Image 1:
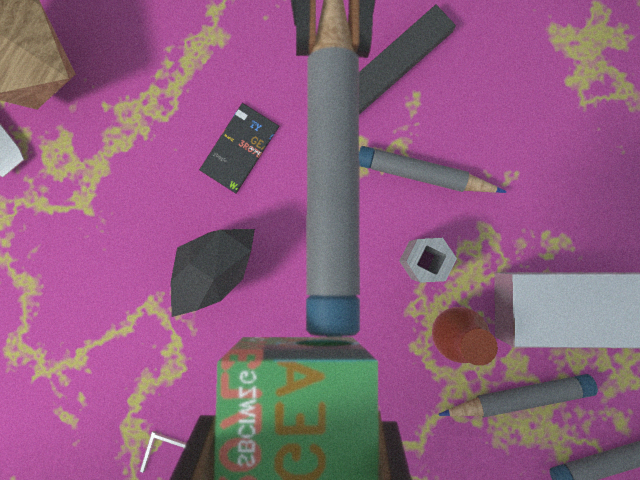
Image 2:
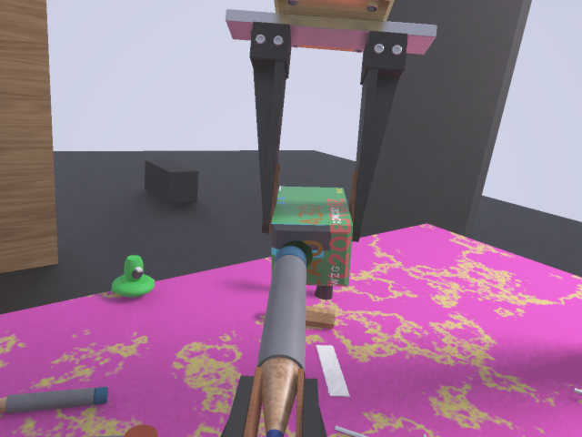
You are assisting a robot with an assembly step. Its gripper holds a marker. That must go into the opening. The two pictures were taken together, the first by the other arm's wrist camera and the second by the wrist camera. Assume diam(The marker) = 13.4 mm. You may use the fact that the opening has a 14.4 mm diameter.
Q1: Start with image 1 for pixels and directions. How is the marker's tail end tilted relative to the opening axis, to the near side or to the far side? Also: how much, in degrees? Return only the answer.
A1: 0°
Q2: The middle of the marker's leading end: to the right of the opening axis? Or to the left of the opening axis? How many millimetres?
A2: 2.1 mm right
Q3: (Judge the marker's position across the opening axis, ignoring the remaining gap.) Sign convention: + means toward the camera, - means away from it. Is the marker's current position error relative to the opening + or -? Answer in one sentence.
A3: The error is -.
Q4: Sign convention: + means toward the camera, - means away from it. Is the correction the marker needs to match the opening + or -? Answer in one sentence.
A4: The correction is +.
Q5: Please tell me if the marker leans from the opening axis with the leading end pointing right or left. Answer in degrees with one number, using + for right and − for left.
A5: 0
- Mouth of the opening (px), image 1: (324, 342)
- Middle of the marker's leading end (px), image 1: (333, 334)
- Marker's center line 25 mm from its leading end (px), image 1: (333, 234)
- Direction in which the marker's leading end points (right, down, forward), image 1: [0.00, 1.00, -0.10]
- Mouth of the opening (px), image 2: (296, 256)
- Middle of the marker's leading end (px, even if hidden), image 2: (290, 259)
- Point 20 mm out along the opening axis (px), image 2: (294, 278)
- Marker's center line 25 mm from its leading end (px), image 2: (288, 289)
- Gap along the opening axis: 2.0 mm
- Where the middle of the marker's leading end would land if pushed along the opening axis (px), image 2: (290, 257)
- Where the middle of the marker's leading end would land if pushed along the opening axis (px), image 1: (332, 342)
